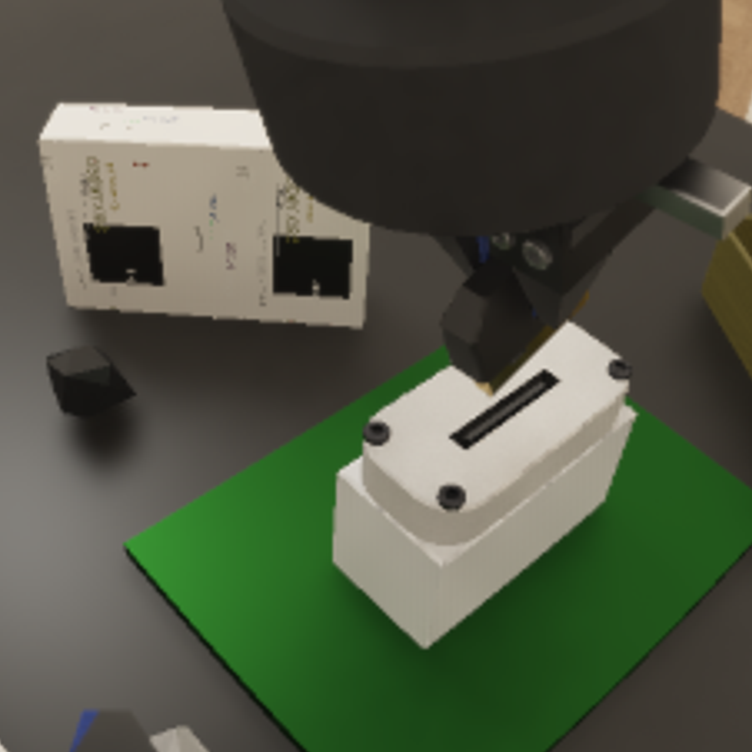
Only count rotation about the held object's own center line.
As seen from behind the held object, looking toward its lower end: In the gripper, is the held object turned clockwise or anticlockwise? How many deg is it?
0 degrees
